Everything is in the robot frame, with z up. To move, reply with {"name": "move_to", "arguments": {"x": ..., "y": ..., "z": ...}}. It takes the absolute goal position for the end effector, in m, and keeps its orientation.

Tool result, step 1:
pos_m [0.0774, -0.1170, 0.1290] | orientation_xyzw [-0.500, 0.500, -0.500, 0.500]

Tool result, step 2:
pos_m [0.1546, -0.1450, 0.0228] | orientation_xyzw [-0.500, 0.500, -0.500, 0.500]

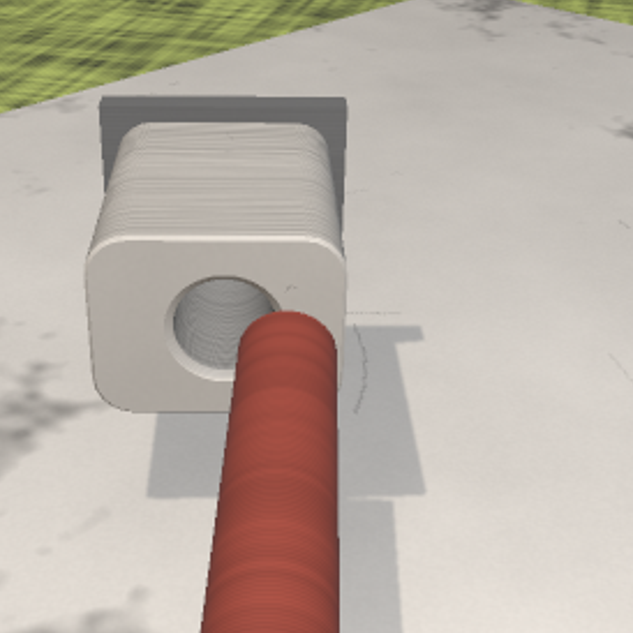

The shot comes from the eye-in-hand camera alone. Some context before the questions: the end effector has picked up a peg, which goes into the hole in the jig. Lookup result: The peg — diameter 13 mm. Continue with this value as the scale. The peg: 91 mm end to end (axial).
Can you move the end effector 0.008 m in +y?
{"name": "move_to", "arguments": {"x": 0.1546, "y": -0.1370, "z": 0.0228}}
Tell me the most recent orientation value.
[-0.500, 0.500, -0.500, 0.500]
